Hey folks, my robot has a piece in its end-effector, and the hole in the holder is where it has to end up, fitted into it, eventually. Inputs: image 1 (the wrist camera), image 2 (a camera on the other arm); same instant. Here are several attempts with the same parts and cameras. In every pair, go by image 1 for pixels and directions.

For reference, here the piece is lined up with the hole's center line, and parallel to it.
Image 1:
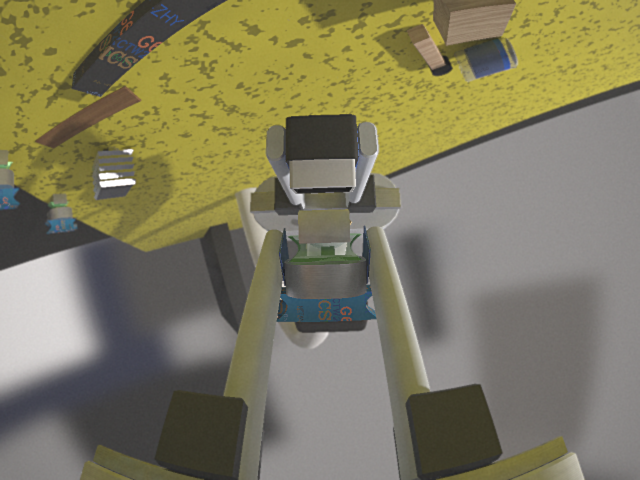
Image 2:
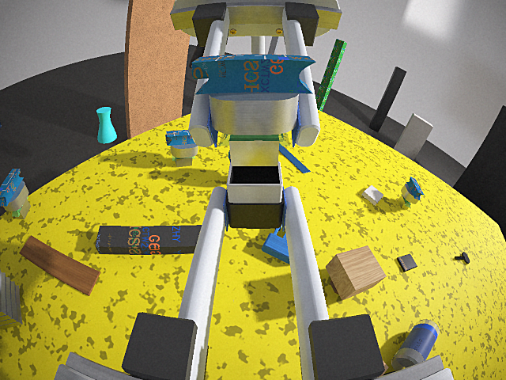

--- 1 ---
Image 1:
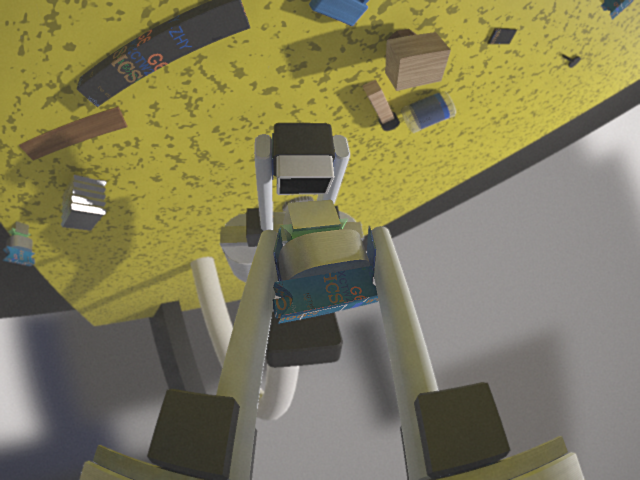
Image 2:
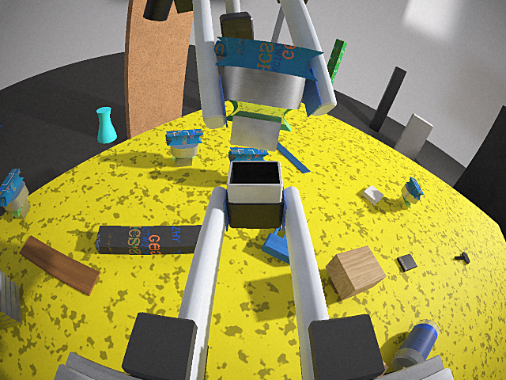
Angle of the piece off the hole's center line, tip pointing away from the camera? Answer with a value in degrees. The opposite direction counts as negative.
12

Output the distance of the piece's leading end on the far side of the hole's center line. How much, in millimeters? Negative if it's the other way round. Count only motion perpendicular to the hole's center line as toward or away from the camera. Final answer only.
-4

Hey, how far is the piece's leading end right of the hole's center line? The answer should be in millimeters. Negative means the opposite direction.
0

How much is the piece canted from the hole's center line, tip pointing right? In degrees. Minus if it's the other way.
-10

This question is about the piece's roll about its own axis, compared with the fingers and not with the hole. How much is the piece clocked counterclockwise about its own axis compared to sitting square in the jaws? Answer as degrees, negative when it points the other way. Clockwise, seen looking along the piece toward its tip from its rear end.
-17

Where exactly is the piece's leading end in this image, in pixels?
[306, 210]

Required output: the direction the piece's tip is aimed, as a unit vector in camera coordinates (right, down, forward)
[-0.27, -0.86, 0.43]

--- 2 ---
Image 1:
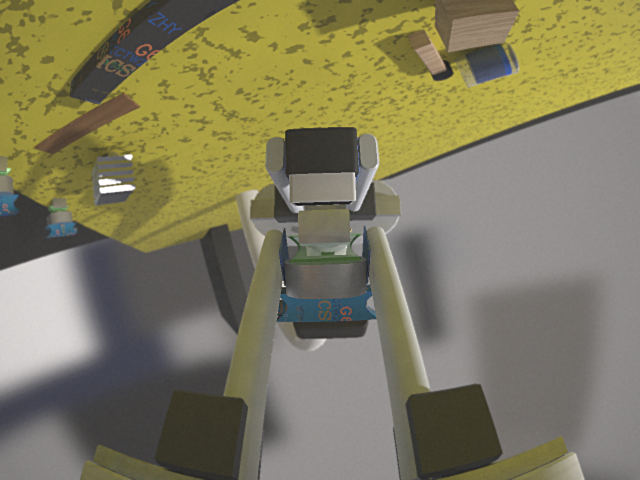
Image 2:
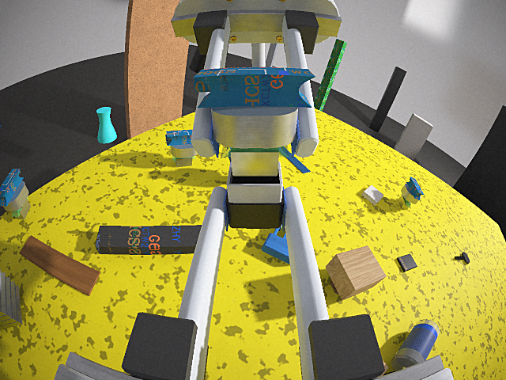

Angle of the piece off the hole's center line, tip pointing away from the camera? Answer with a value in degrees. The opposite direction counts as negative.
0

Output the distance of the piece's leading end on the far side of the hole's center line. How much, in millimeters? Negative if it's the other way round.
0

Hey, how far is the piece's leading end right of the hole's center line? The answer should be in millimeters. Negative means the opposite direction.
0

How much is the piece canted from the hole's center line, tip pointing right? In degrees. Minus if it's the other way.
0

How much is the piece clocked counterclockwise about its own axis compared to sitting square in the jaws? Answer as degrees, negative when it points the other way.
0

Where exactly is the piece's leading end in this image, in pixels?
[323, 210]

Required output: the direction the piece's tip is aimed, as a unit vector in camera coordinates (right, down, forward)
[-0.03, -1.00, -0.04]

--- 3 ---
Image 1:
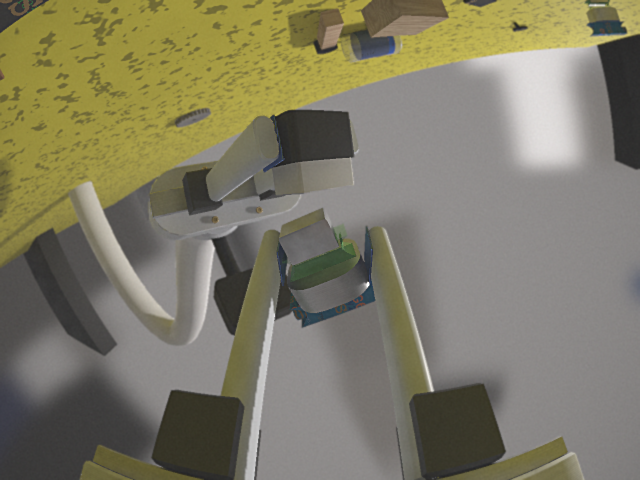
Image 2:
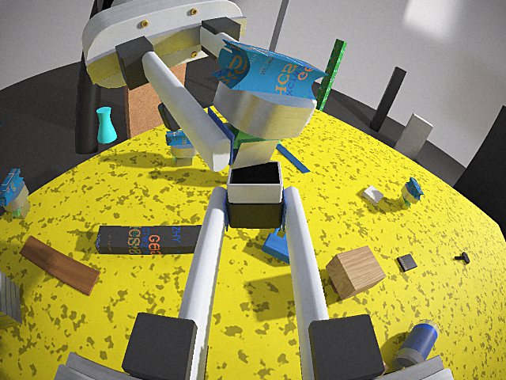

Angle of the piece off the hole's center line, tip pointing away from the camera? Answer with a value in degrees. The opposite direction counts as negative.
-11

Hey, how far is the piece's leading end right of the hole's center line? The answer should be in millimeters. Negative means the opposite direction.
-7

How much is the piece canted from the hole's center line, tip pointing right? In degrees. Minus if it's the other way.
-17

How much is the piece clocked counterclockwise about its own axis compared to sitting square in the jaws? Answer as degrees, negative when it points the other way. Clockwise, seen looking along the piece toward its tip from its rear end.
-4

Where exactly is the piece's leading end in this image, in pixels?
[301, 222]

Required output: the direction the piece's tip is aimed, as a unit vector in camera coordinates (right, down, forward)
[-0.39, -0.83, -0.40]

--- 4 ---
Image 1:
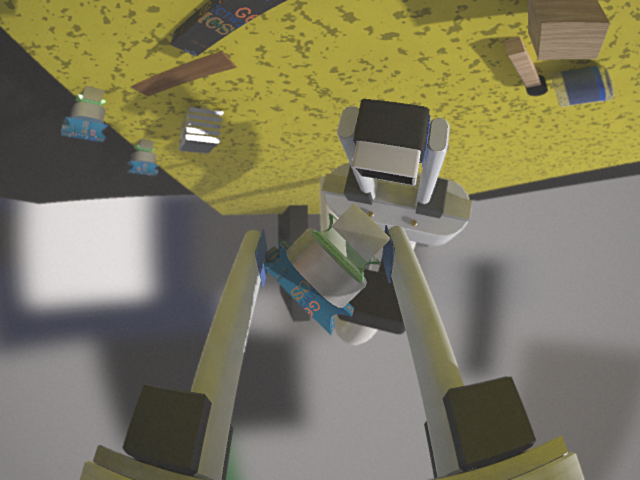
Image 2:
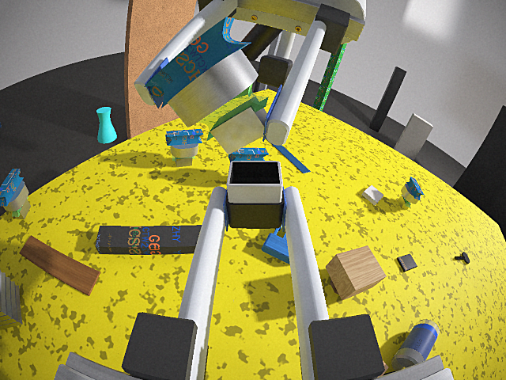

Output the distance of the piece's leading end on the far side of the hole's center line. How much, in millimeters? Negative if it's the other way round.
0

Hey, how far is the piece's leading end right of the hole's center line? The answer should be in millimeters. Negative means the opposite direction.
-2

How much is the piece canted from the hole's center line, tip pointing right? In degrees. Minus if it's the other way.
33

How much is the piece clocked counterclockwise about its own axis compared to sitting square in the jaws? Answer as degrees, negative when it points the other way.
13

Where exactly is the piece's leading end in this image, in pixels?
[372, 221]

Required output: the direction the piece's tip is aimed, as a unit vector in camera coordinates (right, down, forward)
[0.69, -0.71, -0.12]
